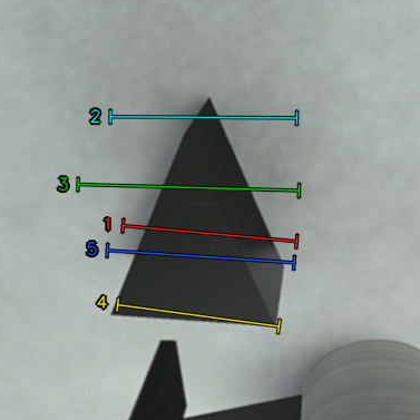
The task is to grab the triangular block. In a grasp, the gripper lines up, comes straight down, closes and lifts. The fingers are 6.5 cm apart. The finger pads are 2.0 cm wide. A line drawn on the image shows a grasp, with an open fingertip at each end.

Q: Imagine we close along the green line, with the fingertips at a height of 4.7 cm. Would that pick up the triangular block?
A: No
